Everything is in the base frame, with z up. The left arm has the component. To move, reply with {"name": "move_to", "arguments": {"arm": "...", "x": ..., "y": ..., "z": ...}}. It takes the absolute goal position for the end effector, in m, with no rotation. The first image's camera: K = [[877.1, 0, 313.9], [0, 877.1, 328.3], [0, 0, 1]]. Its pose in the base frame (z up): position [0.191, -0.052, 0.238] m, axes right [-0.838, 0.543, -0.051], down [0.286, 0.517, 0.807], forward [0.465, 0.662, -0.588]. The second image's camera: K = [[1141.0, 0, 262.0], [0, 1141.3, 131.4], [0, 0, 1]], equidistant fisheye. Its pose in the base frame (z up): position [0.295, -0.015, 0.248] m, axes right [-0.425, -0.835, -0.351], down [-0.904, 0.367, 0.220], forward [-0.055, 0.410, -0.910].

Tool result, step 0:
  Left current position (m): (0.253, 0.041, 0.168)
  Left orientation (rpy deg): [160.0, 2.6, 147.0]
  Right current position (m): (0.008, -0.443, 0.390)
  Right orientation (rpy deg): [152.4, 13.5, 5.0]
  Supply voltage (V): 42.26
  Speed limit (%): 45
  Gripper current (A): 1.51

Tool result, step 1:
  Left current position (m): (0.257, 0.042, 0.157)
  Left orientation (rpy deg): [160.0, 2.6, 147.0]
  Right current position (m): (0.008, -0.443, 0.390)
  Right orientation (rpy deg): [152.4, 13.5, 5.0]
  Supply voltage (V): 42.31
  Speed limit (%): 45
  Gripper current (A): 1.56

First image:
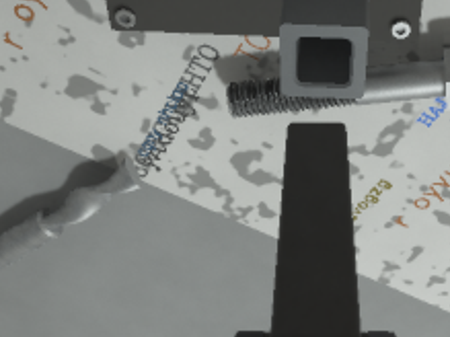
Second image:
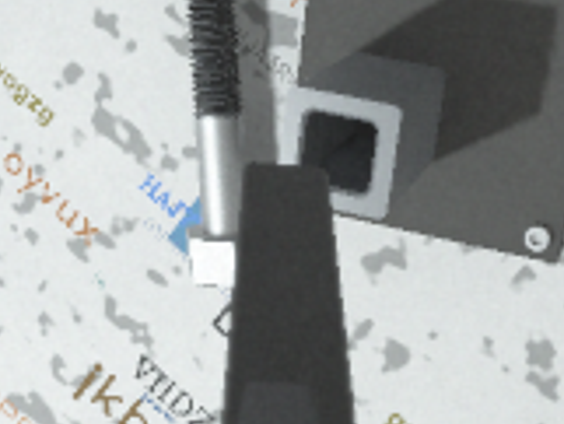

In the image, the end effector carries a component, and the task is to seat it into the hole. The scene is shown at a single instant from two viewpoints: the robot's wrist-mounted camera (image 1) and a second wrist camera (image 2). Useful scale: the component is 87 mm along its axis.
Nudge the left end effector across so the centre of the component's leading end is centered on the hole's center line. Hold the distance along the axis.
{"name": "move_to", "arguments": {"arm": "left", "x": 0.258, "y": 0.043, "z": 0.157}}
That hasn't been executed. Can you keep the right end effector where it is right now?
{"name": "move_to", "arguments": {"arm": "right", "x": 0.008, "y": -0.443, "z": 0.390}}
